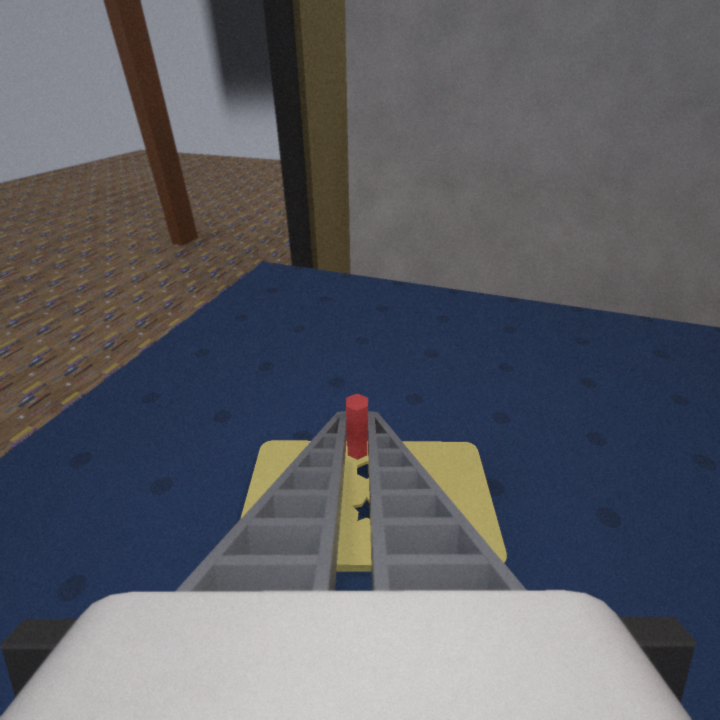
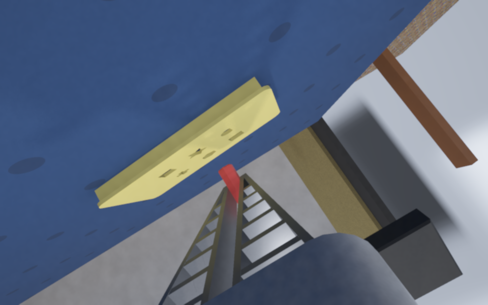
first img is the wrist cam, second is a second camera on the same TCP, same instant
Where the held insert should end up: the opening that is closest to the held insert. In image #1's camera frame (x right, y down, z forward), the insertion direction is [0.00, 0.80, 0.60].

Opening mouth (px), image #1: [366, 469]
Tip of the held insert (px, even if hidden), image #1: [357, 452]
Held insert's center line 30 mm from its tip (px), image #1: [357, 403]
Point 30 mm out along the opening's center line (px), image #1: [367, 425]
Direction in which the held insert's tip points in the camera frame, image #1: [0.00, 0.80, 0.60]
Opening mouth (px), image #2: [209, 154]
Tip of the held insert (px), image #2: [224, 167]
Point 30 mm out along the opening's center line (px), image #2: [233, 193]
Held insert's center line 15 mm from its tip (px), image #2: [236, 187]
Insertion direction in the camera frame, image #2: [-0.53, -0.83, 0.18]
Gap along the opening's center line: 13 mm
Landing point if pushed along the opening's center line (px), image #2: [214, 151]
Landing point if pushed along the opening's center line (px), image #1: [357, 469]

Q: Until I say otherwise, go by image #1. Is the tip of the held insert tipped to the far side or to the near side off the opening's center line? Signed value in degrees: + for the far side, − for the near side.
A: 0

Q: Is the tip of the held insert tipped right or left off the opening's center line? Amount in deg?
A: 0 deg

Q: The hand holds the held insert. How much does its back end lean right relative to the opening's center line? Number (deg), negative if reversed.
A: 0

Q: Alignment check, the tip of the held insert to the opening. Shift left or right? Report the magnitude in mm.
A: Right, 4 mm
